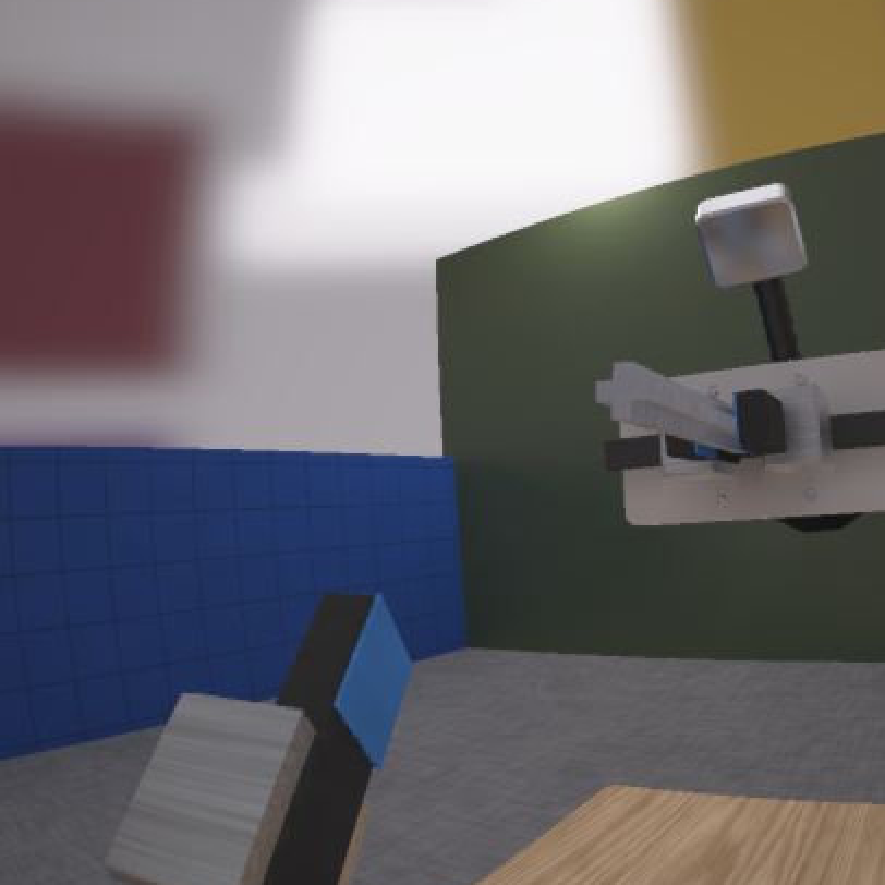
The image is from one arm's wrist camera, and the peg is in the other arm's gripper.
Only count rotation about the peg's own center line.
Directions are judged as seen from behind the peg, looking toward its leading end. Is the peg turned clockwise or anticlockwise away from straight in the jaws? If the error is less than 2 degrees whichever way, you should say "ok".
anticlockwise
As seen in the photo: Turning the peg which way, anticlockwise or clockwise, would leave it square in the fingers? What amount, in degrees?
anticlockwise, 6.0 degrees
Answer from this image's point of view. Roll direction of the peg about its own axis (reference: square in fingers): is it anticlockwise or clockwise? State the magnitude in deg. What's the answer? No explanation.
clockwise, 6.0 degrees
